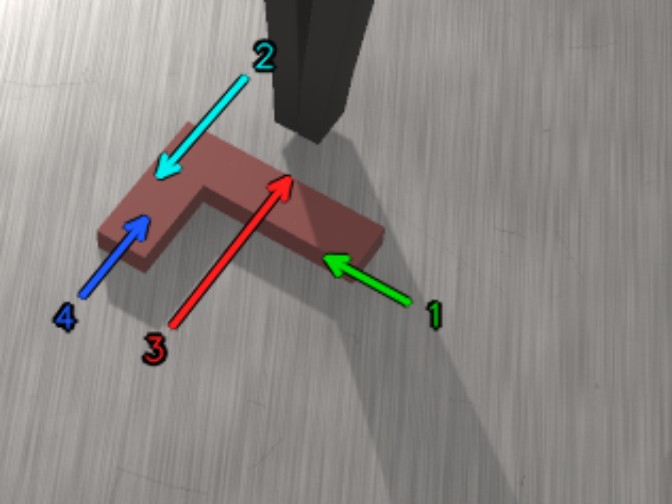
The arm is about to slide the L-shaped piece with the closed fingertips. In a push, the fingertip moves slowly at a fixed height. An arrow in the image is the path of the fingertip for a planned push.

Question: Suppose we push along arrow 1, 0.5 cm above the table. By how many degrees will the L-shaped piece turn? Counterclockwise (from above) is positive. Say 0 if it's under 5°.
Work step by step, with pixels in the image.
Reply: The push goes from [407, 302] to [327, 258].
In the image, it goes mostly left.
The center of mass is at [232, 205].
The push's line passes through the center of mass.
Pushing left, through the center of mass, slides it with almost no turn.
Answer: 0
